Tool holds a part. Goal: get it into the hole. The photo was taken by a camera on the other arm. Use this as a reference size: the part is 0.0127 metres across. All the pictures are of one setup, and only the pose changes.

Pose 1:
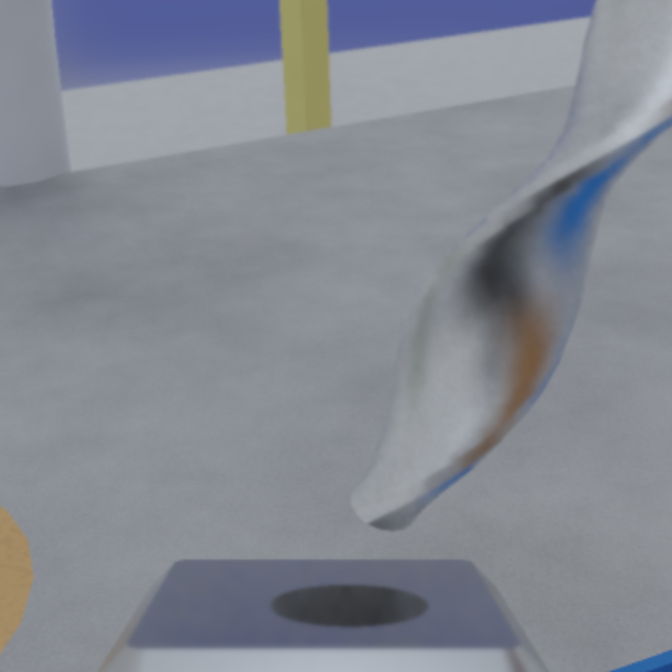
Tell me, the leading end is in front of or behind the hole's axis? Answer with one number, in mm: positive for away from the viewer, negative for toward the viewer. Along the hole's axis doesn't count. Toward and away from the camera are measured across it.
3.5
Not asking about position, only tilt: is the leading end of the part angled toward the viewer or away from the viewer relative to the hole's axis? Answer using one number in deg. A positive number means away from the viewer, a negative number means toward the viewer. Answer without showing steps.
13
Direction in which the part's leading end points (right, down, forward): [-0.47, 0.86, 0.20]

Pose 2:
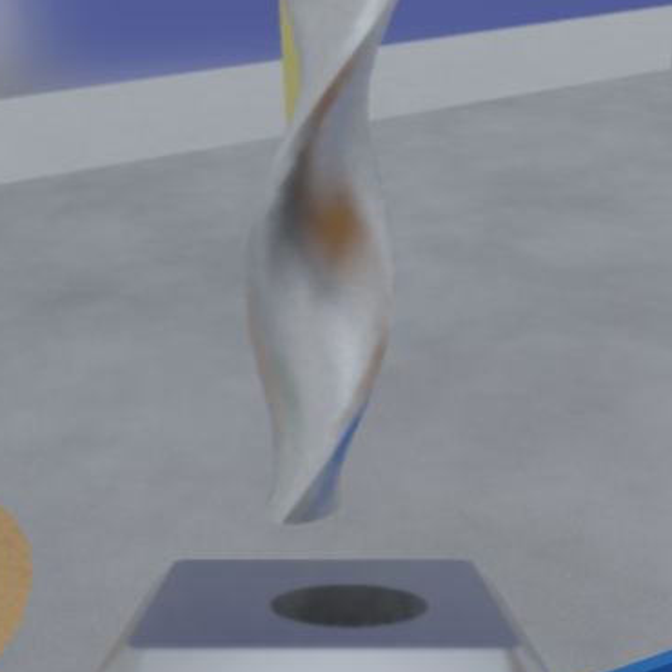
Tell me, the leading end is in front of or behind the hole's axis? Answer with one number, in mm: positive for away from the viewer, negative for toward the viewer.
1.6
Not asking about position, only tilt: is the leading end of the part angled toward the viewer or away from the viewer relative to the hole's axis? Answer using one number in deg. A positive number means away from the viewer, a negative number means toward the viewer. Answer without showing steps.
4
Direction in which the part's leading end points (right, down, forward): [-0.07, 1.00, 0.06]
